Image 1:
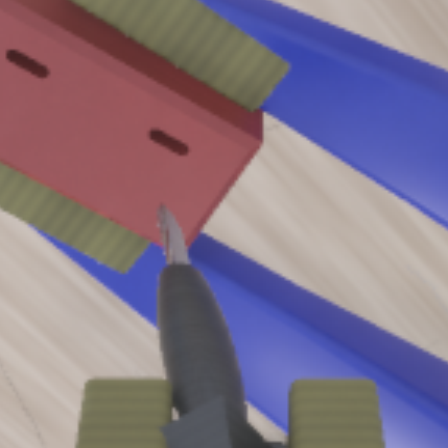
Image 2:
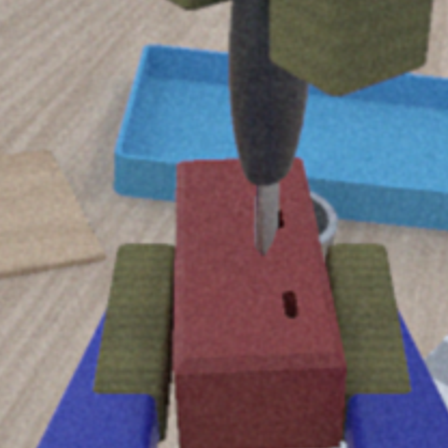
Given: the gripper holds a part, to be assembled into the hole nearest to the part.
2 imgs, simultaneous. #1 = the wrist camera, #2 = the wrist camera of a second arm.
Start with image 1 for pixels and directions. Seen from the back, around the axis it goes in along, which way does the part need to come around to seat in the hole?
Counterclockwise

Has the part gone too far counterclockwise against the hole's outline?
No

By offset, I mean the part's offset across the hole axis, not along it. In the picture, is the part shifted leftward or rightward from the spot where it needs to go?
It's shifted rightward.

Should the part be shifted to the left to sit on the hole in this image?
Yes

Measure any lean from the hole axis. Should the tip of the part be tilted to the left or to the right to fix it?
The tip should be tilted to the right.

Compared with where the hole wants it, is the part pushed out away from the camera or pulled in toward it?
Pushed out

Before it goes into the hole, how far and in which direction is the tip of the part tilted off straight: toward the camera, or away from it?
6° toward the camera

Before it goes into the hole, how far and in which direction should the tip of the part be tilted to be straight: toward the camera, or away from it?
6° away from the camera

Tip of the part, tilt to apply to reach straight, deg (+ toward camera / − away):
-6°
